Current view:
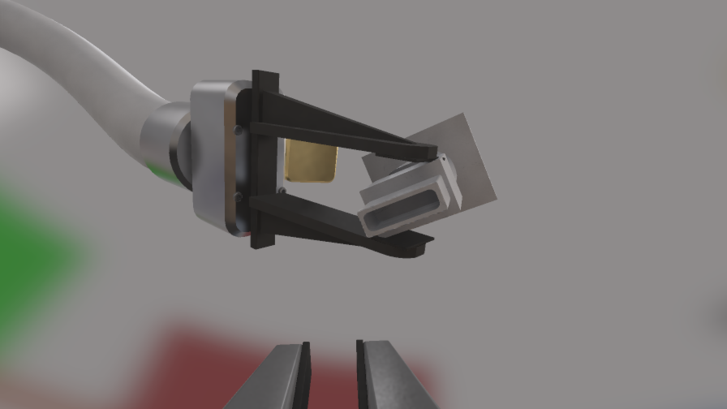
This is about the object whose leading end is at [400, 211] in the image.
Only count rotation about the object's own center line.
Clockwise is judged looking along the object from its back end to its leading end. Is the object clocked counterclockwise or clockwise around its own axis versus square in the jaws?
Clockwise
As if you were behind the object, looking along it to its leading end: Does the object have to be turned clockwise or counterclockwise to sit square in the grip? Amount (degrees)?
29 degrees counterclockwise
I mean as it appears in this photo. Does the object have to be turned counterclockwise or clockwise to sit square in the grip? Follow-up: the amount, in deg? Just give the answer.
29 degrees clockwise
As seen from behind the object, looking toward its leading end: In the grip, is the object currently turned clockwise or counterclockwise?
Clockwise
